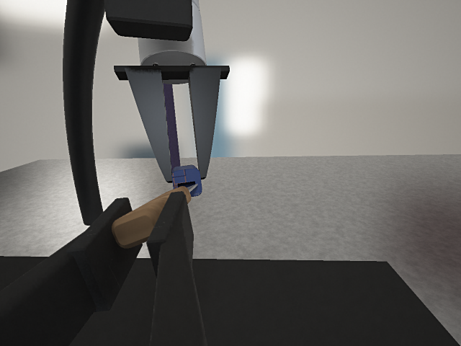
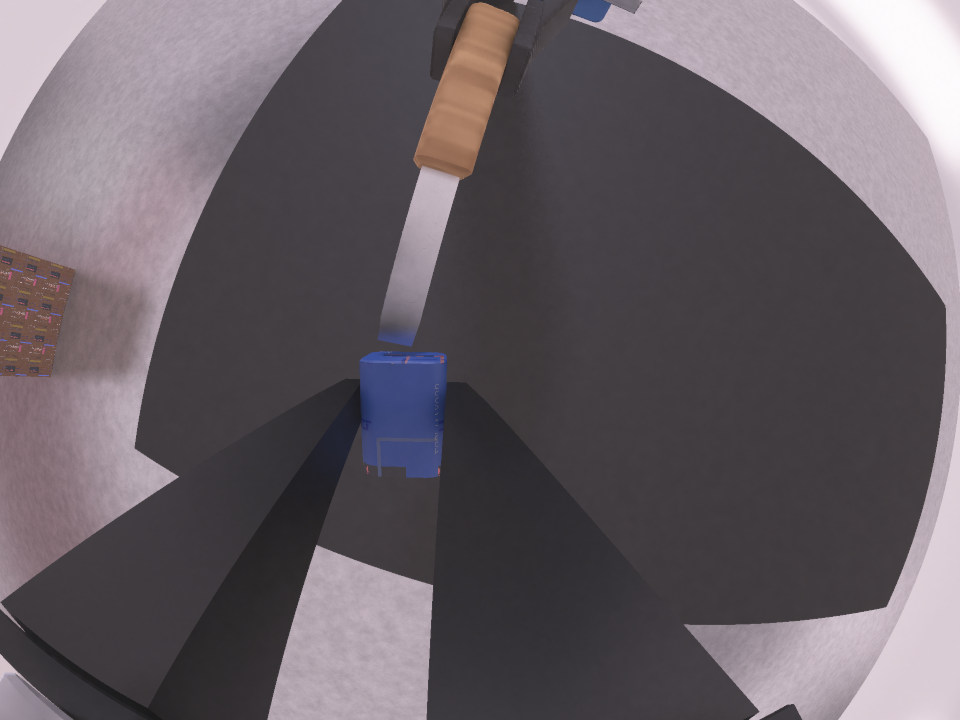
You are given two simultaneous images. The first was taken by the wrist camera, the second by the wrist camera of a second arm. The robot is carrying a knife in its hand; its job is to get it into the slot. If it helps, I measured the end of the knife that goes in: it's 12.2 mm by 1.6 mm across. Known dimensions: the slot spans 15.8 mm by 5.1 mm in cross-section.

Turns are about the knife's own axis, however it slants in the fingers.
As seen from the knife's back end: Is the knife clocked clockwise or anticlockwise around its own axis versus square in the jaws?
anticlockwise
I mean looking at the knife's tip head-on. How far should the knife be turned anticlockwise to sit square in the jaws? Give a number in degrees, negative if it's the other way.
+15
